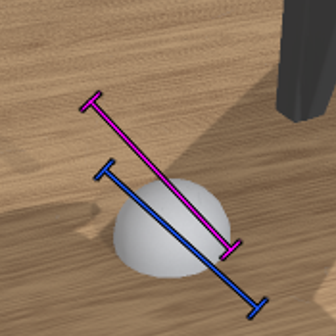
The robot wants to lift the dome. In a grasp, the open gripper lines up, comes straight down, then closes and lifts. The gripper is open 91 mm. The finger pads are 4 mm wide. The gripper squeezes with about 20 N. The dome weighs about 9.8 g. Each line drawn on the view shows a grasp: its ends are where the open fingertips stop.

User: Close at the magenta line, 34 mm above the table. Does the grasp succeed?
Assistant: No.
